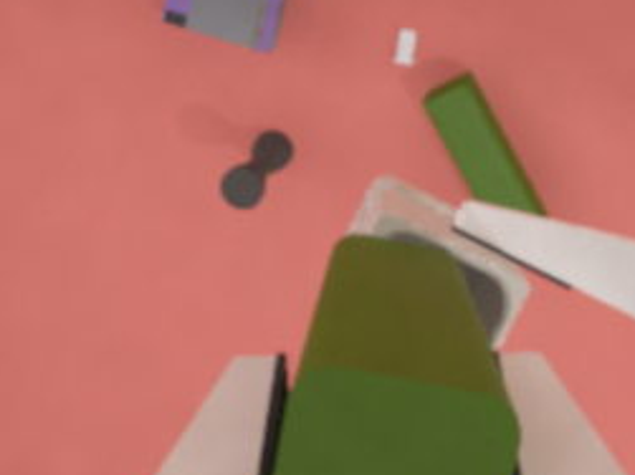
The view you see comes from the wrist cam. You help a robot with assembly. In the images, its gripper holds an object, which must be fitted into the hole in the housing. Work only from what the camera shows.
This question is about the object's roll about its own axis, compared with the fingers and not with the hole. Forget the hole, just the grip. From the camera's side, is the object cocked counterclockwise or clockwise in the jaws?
clockwise
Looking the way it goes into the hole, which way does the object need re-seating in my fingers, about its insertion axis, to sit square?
Counterclockwise
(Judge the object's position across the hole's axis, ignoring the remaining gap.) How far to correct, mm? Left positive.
-6 mm
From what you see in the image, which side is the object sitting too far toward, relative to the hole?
The left
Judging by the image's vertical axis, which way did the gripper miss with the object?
Up
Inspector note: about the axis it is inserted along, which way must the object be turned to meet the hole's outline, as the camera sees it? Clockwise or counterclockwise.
clockwise
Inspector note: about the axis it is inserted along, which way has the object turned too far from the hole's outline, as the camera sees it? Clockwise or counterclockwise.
counterclockwise
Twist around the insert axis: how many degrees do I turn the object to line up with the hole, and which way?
15.1°, clockwise
